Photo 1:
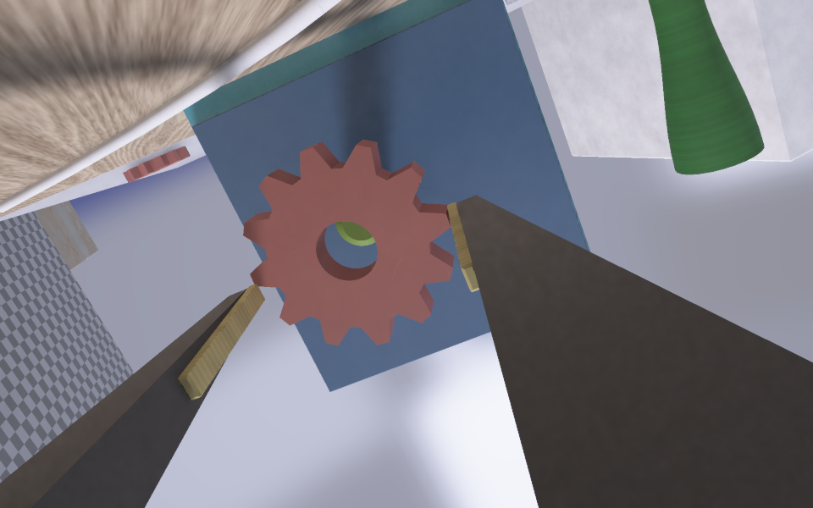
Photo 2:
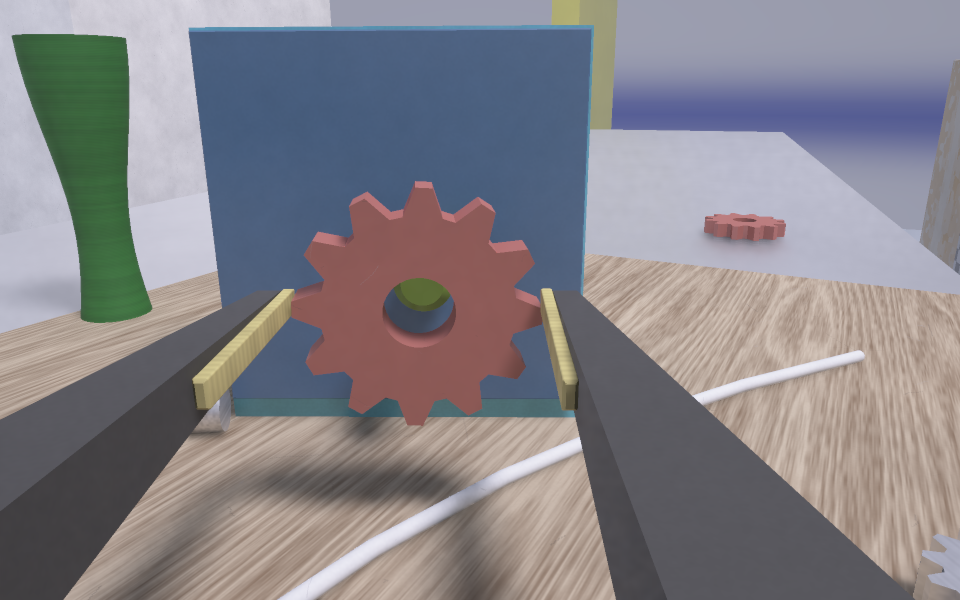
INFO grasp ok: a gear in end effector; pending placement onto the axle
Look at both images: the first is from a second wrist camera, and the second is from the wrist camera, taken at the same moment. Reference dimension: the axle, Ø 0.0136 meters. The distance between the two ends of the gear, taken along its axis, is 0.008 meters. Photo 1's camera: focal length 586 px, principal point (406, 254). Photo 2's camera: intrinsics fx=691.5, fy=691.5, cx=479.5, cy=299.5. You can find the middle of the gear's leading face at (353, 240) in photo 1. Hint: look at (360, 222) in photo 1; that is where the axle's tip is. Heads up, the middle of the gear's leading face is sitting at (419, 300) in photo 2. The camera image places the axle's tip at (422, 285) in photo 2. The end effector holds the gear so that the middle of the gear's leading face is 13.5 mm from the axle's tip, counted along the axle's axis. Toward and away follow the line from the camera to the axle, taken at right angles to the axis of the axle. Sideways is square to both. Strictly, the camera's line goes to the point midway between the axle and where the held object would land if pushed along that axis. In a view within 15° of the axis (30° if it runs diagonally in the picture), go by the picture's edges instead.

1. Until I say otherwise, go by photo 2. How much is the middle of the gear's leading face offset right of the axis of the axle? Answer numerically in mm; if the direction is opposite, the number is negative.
0.4
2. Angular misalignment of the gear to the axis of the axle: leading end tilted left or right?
Left
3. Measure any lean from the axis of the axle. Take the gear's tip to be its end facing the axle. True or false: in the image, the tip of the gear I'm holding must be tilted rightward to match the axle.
True
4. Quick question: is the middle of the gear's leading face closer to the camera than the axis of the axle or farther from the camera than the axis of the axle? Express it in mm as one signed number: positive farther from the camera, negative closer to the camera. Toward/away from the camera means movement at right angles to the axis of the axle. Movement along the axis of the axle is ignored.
-0.9
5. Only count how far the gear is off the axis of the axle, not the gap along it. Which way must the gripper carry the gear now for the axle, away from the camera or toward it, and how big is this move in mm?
Away from the camera, 0.9 mm.
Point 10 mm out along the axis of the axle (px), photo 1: (356, 233)
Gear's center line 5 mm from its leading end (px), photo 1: (349, 247)
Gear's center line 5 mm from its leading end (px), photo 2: (419, 308)
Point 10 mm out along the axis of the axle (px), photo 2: (417, 298)
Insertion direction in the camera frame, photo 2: [0.02, -0.30, 0.95]
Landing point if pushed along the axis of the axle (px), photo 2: (425, 282)
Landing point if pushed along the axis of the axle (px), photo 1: (359, 226)
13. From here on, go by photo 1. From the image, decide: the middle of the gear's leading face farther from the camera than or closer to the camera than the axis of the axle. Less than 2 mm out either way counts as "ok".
ok
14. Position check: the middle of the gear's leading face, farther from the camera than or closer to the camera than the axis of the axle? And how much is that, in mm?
1.0 mm farther
